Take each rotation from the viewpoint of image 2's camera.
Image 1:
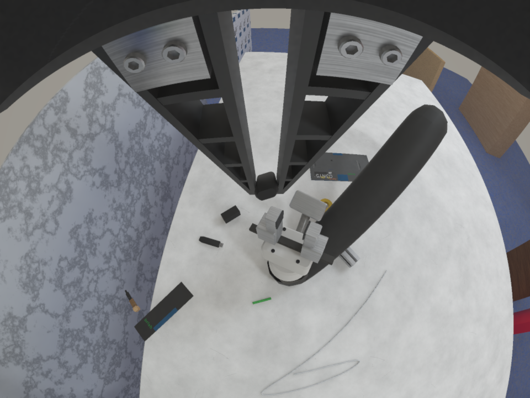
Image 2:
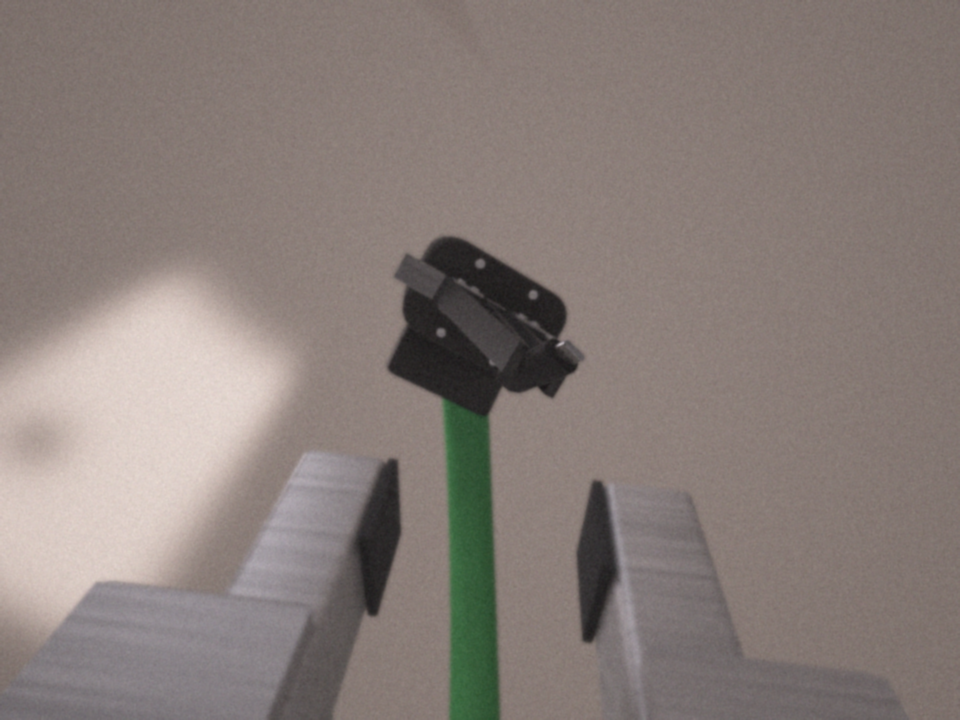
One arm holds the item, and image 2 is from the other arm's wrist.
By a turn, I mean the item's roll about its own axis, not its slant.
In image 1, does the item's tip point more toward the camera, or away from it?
away

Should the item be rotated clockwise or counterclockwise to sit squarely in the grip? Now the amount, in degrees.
counterclockwise, 16°

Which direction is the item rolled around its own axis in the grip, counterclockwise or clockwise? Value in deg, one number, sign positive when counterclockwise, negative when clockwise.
-16
